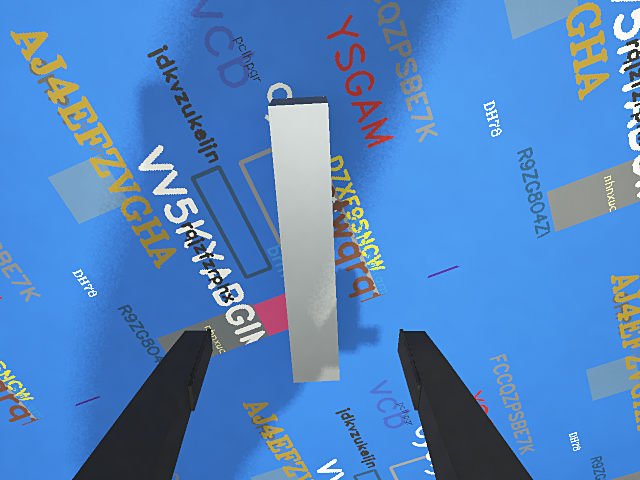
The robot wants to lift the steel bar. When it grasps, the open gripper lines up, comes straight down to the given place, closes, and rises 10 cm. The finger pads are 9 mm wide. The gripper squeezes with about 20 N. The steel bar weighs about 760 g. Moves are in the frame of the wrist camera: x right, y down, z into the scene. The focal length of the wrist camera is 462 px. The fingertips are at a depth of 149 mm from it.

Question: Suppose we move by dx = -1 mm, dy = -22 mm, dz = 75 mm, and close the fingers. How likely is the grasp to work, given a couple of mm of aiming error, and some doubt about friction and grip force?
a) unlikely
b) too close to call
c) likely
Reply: a

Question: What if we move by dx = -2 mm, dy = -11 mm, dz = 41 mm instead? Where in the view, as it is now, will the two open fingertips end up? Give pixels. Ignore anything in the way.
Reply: [229, 290] and [375, 291]

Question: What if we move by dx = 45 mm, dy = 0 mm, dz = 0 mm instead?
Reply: [352, 339] and [536, 339]

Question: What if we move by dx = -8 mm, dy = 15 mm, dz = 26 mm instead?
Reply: [208, 363] and [366, 363]

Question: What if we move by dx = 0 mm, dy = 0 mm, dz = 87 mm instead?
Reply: [252, 302] and [369, 303]

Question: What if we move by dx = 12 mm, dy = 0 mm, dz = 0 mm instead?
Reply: [250, 339] and [436, 339]

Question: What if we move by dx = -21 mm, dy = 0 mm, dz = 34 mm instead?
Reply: [179, 320] and [331, 321]

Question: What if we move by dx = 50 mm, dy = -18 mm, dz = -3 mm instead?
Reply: [370, 284] and [558, 285]
